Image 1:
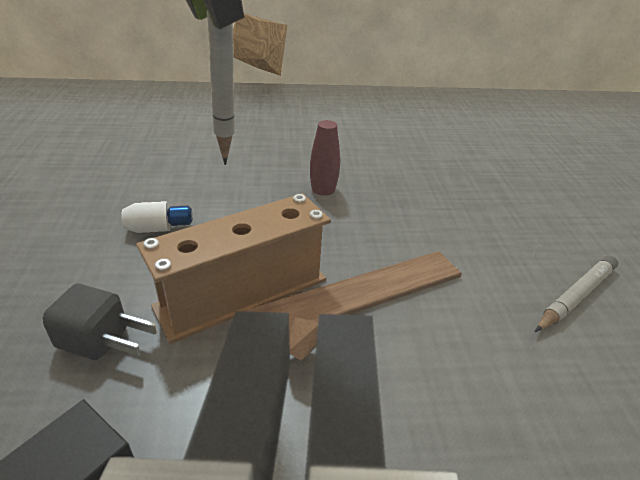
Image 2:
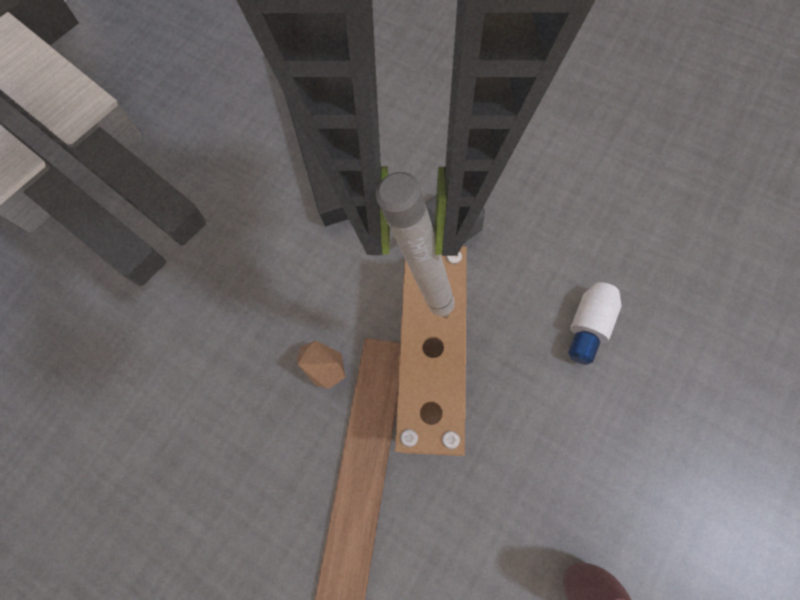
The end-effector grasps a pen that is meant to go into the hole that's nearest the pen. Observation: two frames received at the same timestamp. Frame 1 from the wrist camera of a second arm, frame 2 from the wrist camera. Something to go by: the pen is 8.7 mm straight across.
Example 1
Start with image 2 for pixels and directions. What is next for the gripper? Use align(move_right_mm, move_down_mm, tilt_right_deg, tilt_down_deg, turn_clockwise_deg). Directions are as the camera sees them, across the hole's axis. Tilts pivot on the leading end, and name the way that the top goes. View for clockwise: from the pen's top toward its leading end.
align(-5.4, 3.3, 7, 1, 0)

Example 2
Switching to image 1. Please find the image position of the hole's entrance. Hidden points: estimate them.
(241, 229)

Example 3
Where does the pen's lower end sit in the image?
(225, 164)

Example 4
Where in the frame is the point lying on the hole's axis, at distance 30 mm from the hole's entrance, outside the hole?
(238, 175)

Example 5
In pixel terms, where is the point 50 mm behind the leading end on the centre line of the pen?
(221, 52)

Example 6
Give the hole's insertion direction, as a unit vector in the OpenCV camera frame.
[-0.05, 0.78, 0.62]

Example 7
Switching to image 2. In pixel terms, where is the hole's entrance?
(433, 347)

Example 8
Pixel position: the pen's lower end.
(446, 317)

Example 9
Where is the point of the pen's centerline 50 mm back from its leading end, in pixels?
(426, 264)

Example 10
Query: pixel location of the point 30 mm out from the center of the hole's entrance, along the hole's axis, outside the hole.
(431, 329)

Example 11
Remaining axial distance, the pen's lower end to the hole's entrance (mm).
33.7 mm

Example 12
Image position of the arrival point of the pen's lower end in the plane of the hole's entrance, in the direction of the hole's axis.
(445, 339)

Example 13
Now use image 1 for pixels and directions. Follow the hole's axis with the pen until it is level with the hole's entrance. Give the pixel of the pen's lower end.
(230, 225)

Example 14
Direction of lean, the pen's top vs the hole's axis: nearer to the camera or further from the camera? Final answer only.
nearer
